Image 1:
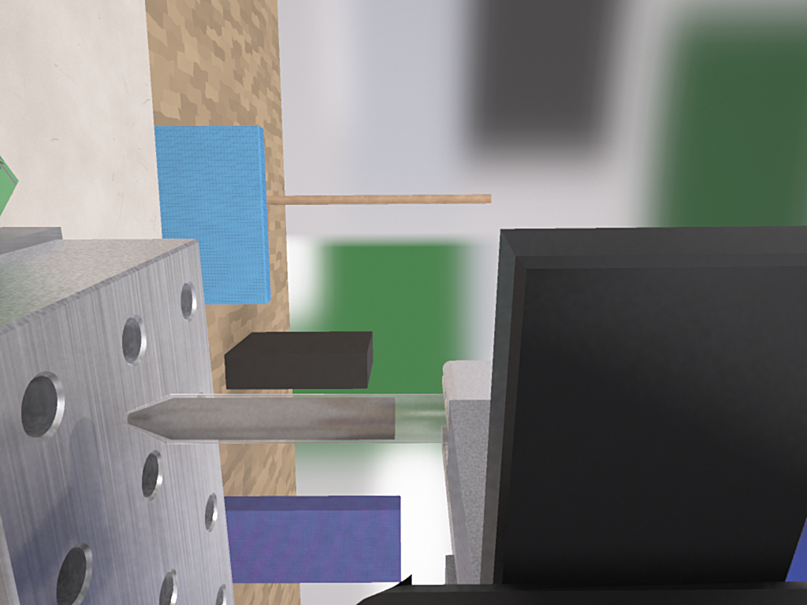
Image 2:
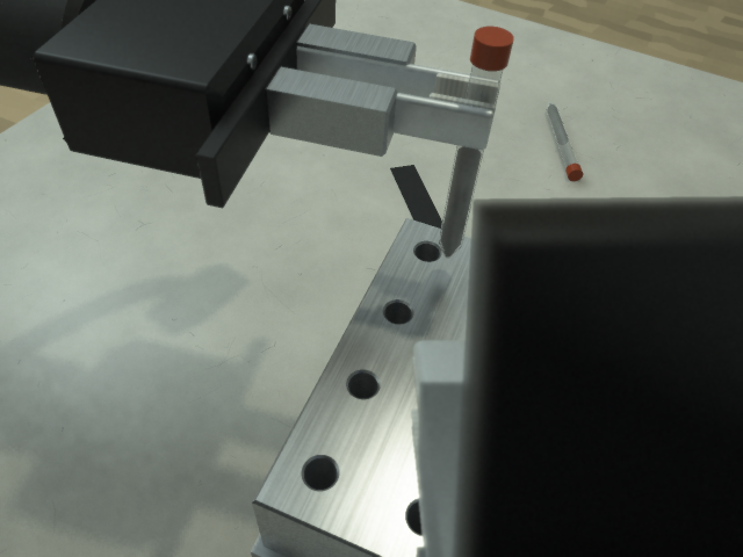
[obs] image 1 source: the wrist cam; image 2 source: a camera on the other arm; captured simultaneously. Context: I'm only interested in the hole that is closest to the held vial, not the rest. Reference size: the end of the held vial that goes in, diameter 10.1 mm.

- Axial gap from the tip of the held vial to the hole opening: 9.3 mm
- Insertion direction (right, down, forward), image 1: [-1.00, 0.01, 0.00]
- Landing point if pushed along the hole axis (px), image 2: [444, 270]
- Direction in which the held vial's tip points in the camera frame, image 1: [-1.00, 0.00, 0.00]
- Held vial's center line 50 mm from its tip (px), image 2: [466, 165]
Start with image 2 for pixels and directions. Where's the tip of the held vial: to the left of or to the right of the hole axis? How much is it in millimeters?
Right, 9.0 mm
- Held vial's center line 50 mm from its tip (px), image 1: [367, 418]
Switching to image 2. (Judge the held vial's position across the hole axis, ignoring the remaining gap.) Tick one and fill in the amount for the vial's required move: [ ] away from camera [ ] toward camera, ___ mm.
Away from camera, 9.6 mm
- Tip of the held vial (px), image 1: [125, 418]
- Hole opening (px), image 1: [44, 406]
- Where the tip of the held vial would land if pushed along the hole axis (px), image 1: [81, 418]
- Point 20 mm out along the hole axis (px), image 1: [151, 405]
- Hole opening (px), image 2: [427, 251]
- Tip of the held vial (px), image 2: [447, 256]
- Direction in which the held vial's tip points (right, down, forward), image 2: [-0.05, 0.64, 0.77]
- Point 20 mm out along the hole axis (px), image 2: [433, 219]
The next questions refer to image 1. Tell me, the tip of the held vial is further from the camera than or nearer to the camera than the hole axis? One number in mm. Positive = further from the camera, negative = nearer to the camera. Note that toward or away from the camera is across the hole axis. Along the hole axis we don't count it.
12.9
